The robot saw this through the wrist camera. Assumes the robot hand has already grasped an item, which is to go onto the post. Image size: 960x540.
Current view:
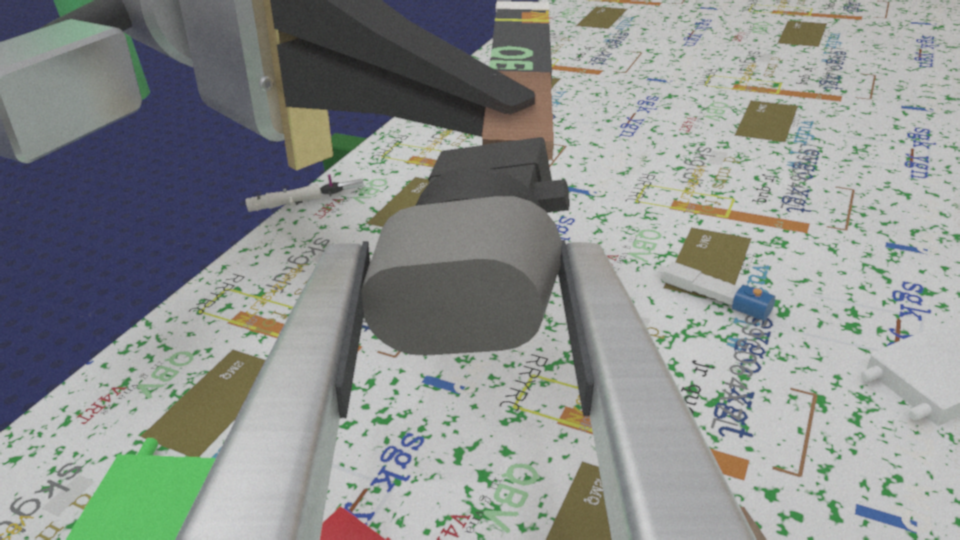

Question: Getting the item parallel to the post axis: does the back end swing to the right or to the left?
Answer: Right
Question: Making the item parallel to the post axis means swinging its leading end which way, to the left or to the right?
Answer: Left
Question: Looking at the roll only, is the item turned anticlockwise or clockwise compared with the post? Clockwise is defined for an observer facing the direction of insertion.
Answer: Anticlockwise
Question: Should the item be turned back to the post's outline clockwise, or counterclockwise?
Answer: clockwise
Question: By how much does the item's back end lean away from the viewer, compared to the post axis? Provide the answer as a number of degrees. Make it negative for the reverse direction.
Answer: 0
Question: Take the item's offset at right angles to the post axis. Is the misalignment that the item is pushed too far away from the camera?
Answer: No
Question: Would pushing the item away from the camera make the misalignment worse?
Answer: No
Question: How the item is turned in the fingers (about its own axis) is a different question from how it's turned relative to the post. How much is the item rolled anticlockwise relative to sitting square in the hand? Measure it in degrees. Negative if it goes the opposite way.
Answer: 13
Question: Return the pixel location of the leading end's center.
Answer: [496, 167]
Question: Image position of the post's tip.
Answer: [517, 149]
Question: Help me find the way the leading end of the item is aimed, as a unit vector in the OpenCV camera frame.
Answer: [0.17, -0.56, 0.81]
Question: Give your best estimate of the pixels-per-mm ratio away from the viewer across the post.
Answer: 3.7
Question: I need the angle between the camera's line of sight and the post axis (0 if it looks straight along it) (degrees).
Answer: 26 degrees
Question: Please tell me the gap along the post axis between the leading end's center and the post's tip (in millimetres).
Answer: 12 mm
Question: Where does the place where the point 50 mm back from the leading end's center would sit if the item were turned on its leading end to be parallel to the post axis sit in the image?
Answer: [485, 298]
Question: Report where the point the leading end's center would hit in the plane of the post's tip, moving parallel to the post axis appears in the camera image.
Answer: [498, 145]
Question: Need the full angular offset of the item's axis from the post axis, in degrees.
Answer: 6 degrees
